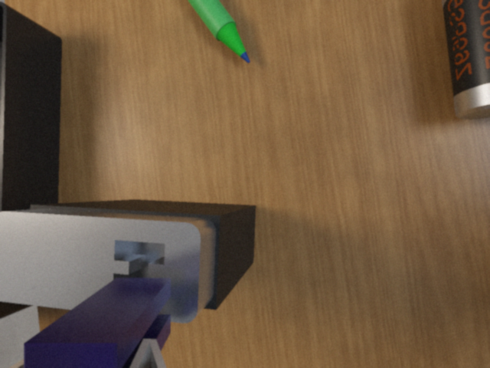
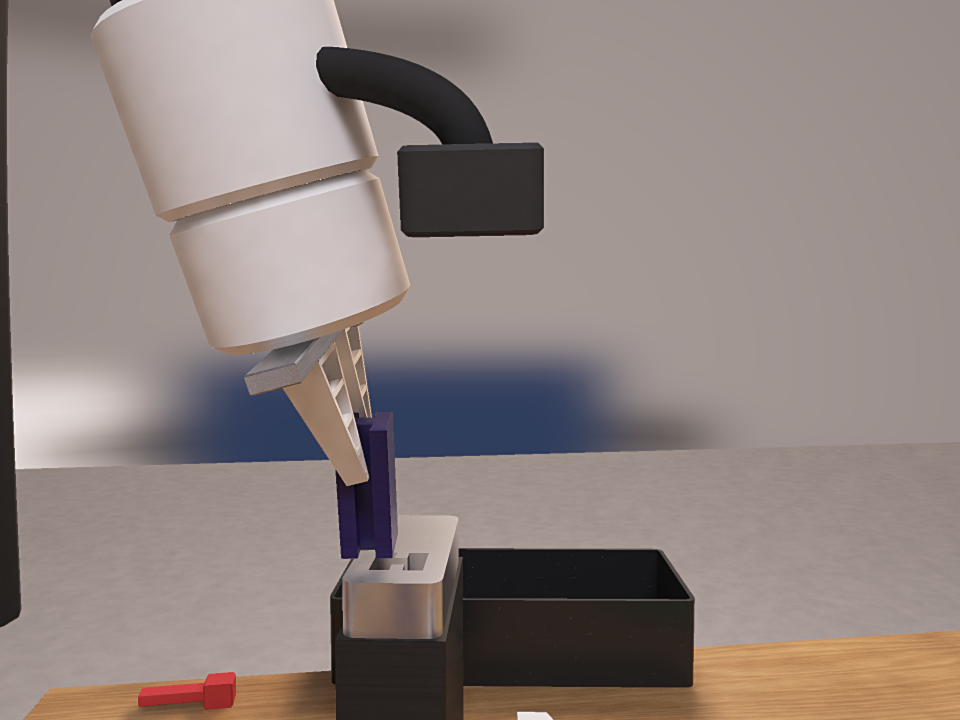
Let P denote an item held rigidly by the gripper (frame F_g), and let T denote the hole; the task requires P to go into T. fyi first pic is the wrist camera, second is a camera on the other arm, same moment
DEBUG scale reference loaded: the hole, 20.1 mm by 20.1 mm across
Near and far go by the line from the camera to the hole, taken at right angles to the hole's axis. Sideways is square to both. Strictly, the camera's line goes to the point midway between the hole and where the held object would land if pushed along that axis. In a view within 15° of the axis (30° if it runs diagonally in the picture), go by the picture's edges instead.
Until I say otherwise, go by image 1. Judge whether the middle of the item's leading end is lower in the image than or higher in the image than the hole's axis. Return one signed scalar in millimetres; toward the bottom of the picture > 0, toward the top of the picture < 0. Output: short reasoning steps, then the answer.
Tip at (144, 304), hole at (138, 269)
Gap along the axis ≈ 7.6 mm
Pushed straight in, it lands at (154, 297)
Its miss has a component of 32.6 px toward the bottom of the picture
Scale that way ≈ 2.74 px/mm
Offset = 32.6 / 2.74 = 11.9 mm
=> 11.9
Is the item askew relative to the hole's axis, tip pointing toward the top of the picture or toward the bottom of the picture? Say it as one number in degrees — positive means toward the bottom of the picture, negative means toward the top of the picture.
-6
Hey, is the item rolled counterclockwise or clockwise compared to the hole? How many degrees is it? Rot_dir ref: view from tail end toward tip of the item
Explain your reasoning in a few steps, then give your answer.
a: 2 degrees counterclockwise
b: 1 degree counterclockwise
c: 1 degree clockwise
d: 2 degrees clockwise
Across its tip, its midline runs from (118, 304) to (169, 304)
Matched to the hole, that would run from (118, 303) to (169, 305)
So it's rolled about 2° counterclockwise
=> a
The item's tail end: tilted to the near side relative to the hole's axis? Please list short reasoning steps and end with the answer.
Tip at (144, 304)
30 mm back along its center line: (109, 345)
If it were straight, that would be at (87, 343)
The difference has a component of 16.8 px to the near side
At about 3.49 px/mm, that's 16.8 / 3.49 = 4.8 mm
Its tail end leans asin(4.8 / 30) = 9° that way, so its tip points to the far side
=> Yes
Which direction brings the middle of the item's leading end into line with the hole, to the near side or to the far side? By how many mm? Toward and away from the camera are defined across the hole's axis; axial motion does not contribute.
0.4 mm to the far side
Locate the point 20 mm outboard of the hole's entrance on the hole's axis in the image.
(106, 283)
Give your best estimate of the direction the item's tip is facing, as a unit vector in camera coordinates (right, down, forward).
[0.00, 0.01, 1.00]
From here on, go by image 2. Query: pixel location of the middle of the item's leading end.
(370, 546)
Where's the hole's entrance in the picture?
(399, 561)
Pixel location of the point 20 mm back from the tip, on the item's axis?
(367, 497)
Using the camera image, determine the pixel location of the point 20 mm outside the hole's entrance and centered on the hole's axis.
(399, 509)
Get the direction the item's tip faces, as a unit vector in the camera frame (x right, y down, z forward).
[0.01, 0.97, 0.26]
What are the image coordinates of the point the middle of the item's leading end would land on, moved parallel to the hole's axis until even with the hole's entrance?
(370, 566)
